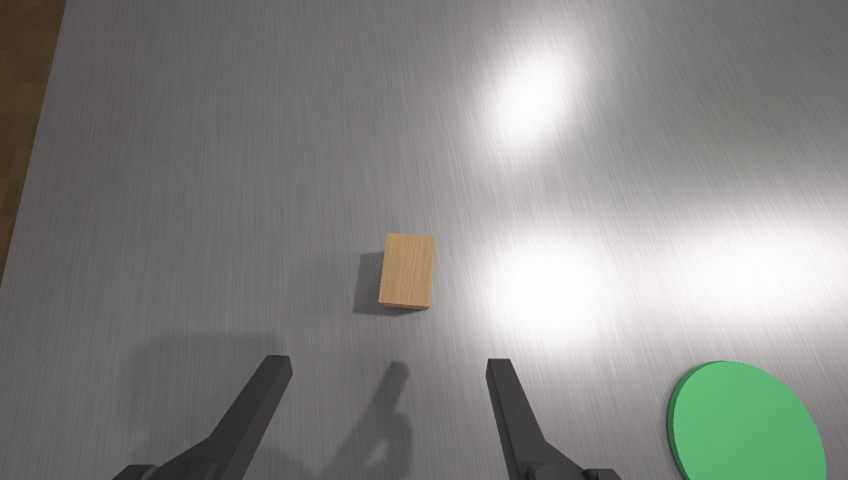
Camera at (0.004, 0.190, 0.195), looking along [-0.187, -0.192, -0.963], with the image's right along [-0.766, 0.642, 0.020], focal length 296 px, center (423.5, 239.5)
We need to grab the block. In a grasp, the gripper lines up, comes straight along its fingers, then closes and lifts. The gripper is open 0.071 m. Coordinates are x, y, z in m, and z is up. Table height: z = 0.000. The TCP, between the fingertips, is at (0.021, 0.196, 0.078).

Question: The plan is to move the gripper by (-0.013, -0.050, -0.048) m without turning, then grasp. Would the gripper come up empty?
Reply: Yes.
